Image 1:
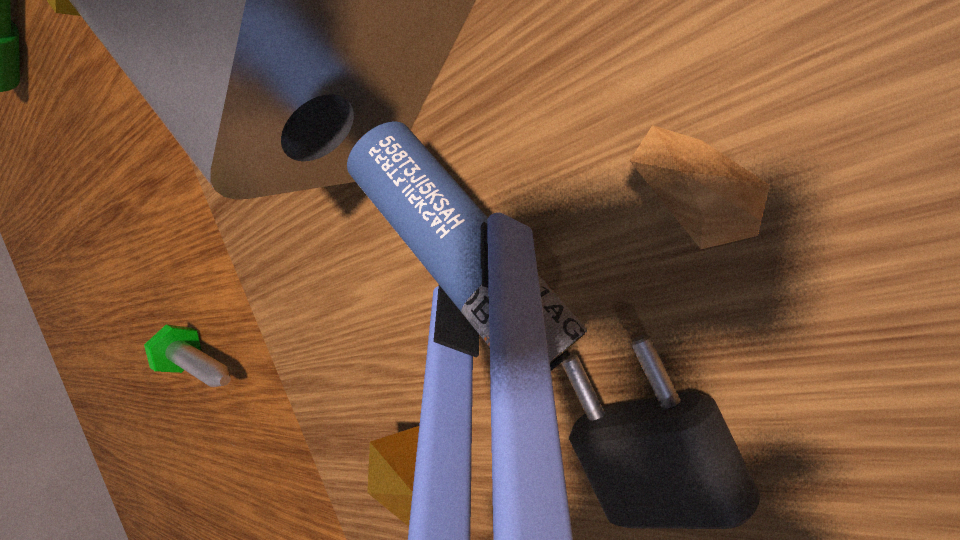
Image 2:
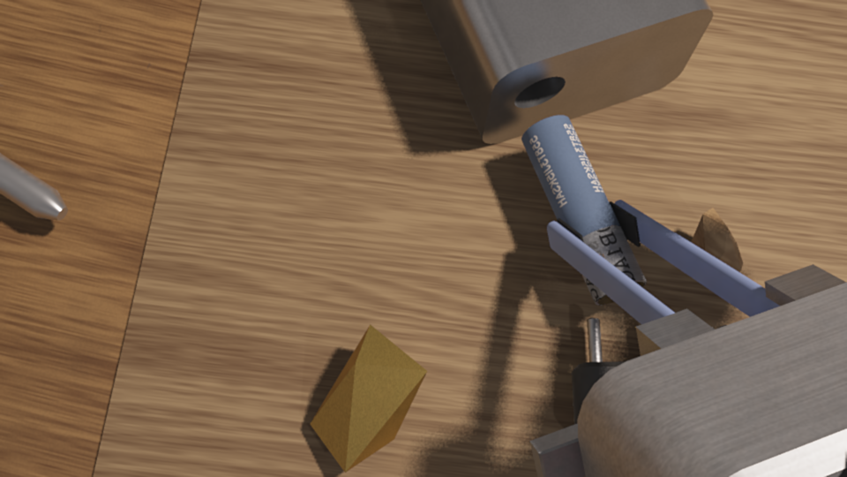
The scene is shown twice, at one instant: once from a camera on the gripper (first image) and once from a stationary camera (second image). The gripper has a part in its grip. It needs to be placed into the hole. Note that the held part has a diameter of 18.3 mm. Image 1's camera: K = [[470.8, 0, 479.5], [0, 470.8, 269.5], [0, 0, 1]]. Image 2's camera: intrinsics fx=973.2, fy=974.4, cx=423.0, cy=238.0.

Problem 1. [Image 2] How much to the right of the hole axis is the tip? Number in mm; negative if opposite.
-3.8
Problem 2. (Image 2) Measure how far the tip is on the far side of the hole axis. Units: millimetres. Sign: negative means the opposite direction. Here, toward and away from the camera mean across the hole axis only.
10.8
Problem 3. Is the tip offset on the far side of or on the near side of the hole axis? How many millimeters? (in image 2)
10.8 mm to the far side
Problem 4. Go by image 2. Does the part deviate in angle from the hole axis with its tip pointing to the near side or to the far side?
Far side
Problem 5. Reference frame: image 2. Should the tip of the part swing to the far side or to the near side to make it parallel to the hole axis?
Near side
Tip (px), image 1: [378, 150]
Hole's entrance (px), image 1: [319, 129]
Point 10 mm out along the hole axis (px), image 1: [344, 158]
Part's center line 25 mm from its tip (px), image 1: [440, 223]
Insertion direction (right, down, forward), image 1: [-0.65, -0.72, 0.23]
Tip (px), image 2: [545, 129]
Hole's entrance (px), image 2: [540, 92]
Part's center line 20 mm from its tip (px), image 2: [567, 177]
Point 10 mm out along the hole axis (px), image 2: [551, 117]
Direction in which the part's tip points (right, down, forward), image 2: [-0.34, -0.87, 0.35]
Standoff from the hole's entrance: 8.7 mm
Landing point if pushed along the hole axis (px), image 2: [535, 108]
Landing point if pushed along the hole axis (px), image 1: [357, 127]
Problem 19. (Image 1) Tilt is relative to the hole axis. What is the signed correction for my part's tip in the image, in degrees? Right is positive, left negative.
-2°
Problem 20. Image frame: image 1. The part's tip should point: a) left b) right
a
